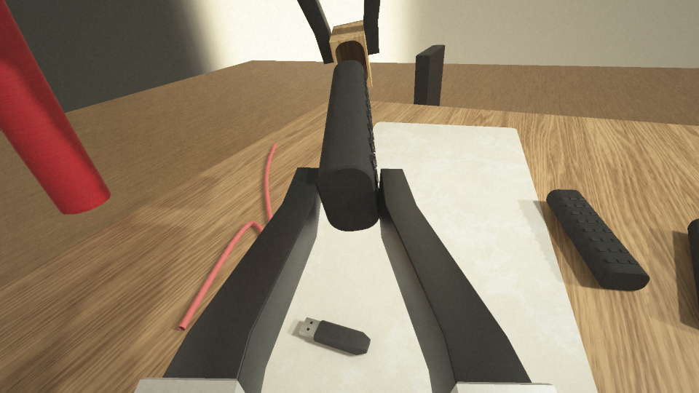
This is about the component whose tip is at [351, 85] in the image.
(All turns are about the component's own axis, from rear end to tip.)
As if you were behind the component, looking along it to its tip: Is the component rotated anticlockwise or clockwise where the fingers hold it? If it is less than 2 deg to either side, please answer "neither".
Anticlockwise
